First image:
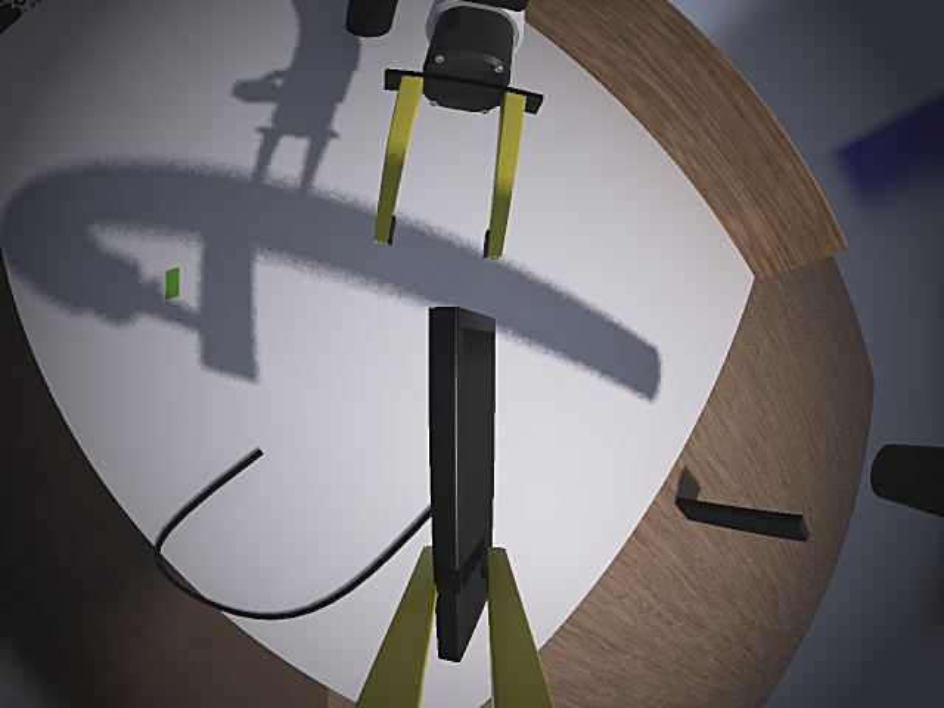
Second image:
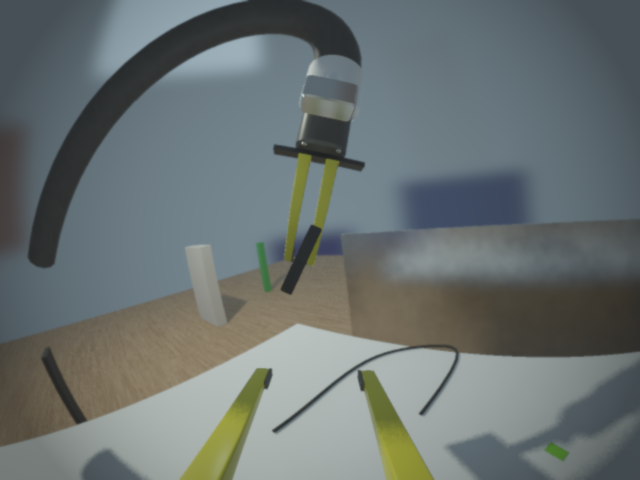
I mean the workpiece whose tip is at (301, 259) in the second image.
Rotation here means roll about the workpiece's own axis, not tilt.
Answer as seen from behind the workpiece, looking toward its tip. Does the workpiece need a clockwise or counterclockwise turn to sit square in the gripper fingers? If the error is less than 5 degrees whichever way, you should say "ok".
clockwise
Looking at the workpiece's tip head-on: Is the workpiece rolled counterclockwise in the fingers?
no
